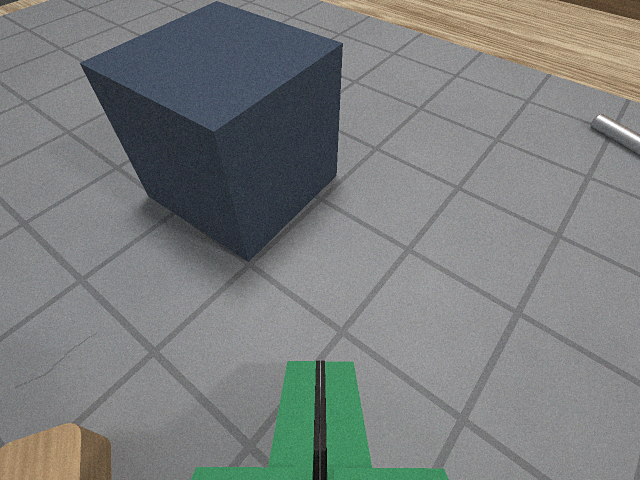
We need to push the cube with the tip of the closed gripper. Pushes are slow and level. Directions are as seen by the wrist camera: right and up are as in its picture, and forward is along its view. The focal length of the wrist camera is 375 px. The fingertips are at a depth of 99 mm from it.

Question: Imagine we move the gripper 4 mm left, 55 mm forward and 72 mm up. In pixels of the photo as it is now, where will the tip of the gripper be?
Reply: (310, 159)

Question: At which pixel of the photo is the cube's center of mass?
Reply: (232, 129)

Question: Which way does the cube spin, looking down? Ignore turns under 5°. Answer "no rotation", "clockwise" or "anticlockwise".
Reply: anticlockwise
